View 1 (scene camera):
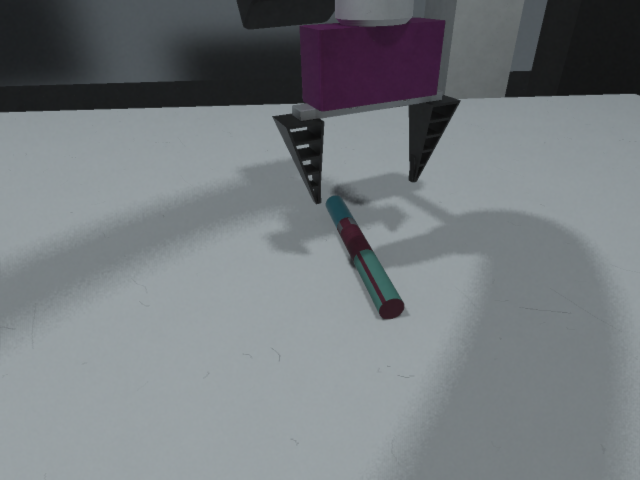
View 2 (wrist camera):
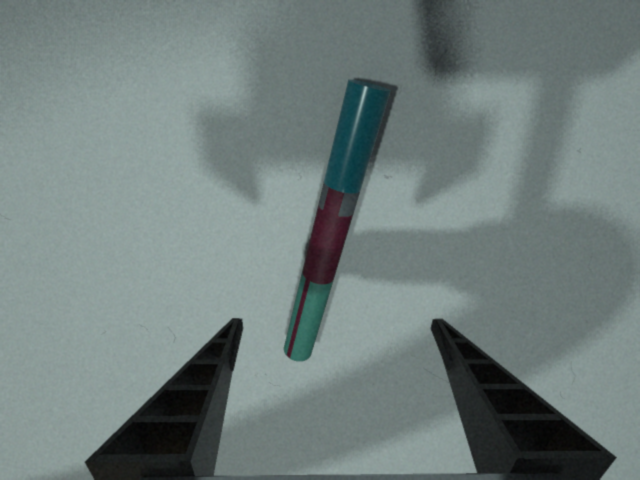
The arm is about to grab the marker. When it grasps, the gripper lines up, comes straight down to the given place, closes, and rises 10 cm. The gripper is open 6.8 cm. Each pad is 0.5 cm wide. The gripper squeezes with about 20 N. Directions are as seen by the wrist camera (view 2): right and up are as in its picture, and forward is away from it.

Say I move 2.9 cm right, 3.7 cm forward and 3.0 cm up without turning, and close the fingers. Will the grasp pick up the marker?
No

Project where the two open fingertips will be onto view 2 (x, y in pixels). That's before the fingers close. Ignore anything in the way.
[323, 239] and [469, 240]
